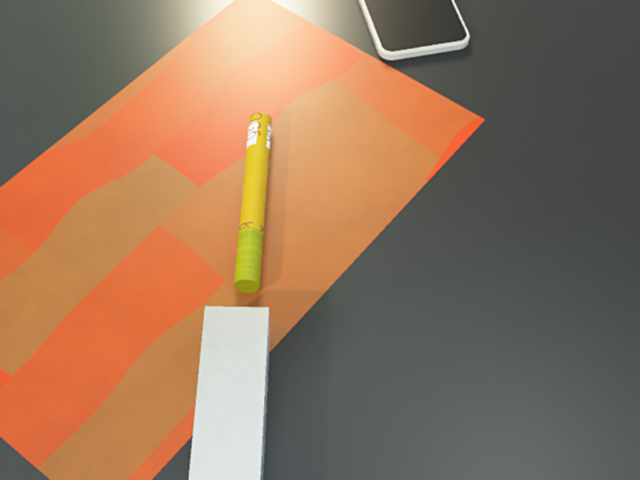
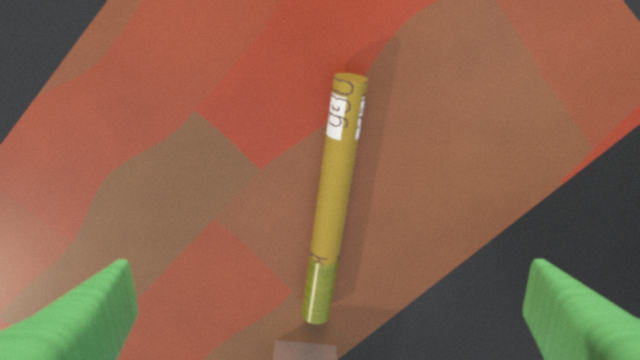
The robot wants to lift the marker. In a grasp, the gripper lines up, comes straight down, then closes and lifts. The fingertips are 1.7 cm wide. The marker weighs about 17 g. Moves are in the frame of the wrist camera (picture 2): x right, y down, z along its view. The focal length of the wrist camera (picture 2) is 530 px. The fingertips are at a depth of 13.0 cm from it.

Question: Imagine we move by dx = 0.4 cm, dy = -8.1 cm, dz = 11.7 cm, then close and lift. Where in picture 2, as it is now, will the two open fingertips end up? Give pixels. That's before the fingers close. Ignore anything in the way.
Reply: (231, 63) and (437, 61)

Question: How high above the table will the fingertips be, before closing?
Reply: 0.5 cm

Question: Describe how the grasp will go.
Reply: It slips out as the fingers close.

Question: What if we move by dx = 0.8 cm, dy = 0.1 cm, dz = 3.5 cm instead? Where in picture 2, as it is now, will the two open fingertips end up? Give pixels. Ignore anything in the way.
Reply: (199, 267) and (507, 267)

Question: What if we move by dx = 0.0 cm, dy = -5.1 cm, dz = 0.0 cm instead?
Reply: (134, 78) and (526, 76)

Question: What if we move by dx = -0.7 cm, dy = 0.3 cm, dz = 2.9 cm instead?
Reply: (143, 277) and (464, 277)
